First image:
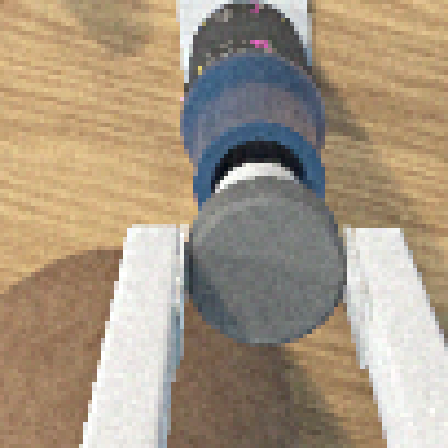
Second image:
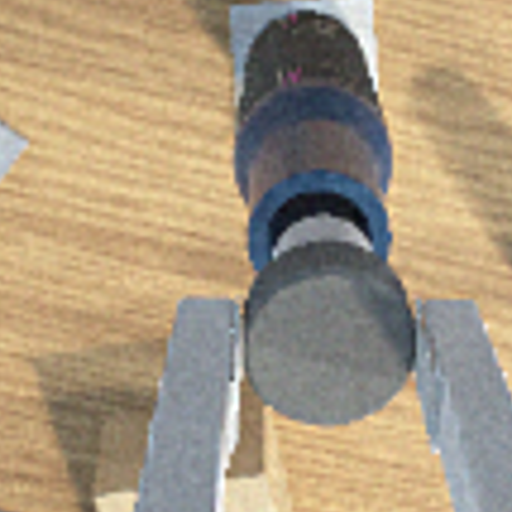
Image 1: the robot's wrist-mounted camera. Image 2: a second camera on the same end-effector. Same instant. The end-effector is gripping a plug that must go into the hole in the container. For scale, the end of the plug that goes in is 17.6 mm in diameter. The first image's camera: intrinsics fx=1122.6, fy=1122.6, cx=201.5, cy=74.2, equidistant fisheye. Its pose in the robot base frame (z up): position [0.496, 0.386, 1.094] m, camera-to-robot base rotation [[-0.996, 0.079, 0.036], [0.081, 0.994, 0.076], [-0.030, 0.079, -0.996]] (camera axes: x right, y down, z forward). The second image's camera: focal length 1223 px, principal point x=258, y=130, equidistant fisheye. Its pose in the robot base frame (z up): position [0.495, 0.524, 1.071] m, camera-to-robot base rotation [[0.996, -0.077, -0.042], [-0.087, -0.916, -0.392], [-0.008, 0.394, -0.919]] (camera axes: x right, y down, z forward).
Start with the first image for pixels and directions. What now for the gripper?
It's lined up and straight, so push it straight in.
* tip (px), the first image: x=260, y=205
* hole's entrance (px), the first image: x=259, y=186
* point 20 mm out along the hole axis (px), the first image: x=263, y=222
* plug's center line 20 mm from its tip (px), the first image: x=264, y=245
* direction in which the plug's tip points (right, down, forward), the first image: [0.02, -0.21, 0.98]
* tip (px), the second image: x=322, y=263
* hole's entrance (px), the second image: x=319, y=240
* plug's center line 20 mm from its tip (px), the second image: x=326, y=314
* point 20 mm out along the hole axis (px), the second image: x=322, y=286
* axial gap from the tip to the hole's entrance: 10.9 mm
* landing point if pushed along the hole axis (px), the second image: x=320, y=239
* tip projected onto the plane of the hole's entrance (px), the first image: x=258, y=187
